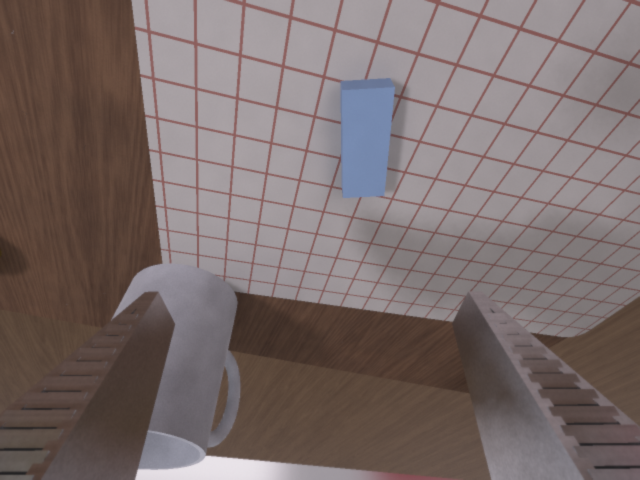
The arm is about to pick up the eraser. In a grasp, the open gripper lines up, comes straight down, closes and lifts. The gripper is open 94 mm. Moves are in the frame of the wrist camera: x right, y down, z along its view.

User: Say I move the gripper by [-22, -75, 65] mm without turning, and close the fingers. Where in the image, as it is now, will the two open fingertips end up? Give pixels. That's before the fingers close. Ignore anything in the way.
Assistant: [184, 138] and [364, 139]

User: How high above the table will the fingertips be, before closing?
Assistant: 5 mm

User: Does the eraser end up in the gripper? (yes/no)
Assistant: no

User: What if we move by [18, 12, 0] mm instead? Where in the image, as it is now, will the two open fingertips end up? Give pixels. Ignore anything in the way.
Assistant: [223, 345] and [514, 344]

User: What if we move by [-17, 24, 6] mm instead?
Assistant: [126, 376] and [402, 375]
